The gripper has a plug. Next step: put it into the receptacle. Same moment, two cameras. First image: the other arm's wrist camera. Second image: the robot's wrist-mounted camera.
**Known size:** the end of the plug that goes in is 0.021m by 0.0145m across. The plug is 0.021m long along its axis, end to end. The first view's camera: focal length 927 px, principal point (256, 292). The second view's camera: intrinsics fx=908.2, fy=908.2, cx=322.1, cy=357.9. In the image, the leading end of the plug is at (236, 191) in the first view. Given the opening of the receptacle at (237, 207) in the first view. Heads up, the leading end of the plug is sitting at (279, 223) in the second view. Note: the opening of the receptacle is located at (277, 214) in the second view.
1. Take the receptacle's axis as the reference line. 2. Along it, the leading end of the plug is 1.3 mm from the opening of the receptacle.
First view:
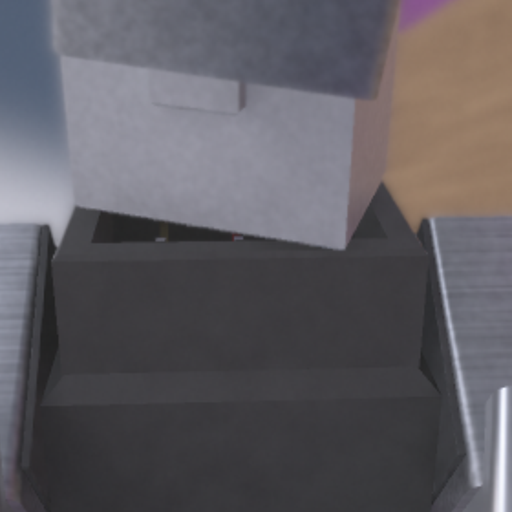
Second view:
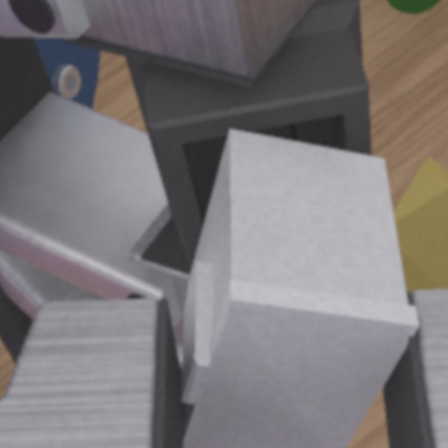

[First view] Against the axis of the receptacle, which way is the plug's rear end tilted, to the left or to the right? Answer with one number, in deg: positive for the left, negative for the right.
0

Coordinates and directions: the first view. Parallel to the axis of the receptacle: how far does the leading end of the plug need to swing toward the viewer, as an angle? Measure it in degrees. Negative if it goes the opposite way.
+7

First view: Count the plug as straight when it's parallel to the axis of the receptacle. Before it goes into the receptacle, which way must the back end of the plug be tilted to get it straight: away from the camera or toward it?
The back end must be tilted 7° away from the camera.

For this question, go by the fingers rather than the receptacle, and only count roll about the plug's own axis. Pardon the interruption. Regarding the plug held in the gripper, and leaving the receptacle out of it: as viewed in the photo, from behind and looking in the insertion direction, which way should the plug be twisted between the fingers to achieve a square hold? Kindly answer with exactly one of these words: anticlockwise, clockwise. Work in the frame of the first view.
anticlockwise

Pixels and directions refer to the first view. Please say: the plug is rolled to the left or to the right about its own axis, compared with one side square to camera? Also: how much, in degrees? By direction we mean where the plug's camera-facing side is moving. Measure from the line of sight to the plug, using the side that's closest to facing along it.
Left, 19 degrees

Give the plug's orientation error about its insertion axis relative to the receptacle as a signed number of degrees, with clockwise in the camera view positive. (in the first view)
21°

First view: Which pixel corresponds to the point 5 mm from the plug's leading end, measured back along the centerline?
(236, 131)

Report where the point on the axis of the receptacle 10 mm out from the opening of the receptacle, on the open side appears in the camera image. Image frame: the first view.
(236, 80)

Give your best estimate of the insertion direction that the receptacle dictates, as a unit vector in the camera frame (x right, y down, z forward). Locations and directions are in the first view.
[0.00, 0.91, 0.41]

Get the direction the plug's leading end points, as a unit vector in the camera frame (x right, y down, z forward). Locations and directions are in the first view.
[-0.01, 0.86, 0.51]

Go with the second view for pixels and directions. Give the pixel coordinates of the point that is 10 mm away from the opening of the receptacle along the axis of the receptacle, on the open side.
(293, 287)

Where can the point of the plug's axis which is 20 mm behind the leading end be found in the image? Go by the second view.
(288, 388)

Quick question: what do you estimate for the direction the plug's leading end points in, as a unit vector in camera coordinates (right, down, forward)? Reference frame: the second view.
[-0.07, -0.80, 0.60]

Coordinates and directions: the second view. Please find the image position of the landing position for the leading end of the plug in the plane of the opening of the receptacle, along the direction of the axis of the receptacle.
(277, 214)

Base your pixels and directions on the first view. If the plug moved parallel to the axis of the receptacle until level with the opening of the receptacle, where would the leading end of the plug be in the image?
(236, 207)
